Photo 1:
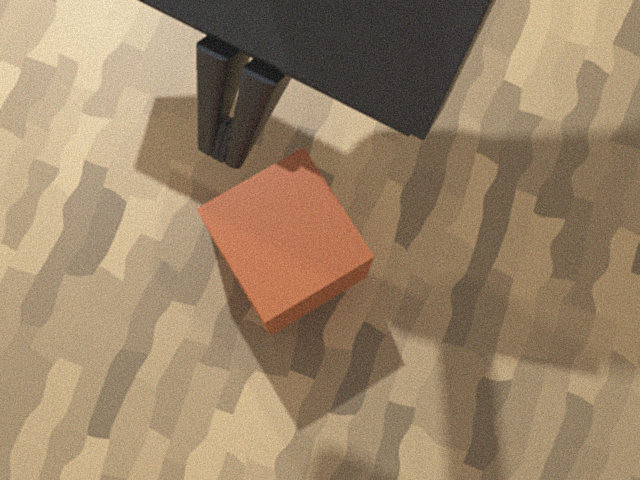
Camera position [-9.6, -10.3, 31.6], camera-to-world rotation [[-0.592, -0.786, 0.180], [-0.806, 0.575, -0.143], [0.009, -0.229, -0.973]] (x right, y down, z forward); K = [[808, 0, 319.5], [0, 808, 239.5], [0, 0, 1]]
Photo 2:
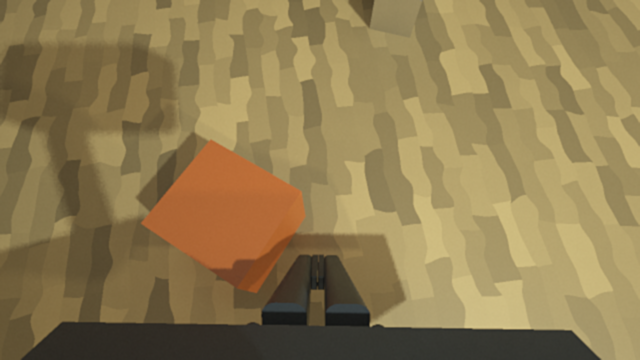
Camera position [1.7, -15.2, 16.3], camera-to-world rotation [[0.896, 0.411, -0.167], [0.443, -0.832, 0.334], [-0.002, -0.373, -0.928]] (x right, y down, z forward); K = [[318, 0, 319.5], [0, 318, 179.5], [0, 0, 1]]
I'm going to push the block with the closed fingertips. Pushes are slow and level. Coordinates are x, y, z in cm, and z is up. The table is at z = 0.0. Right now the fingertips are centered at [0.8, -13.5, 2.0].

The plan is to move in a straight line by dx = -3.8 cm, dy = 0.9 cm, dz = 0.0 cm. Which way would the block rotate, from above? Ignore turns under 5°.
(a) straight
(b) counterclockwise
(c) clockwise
b
